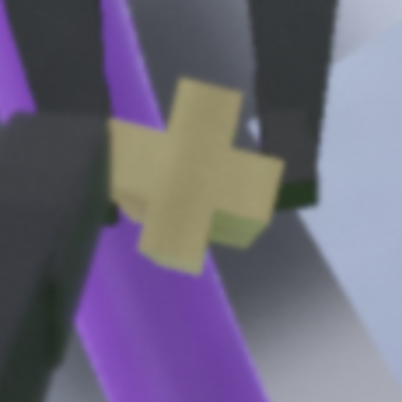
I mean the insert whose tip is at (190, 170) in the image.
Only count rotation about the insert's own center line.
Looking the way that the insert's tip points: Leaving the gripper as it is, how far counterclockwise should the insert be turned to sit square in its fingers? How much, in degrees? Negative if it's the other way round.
-19
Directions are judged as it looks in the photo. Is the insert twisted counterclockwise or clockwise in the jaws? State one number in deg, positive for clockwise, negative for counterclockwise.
19
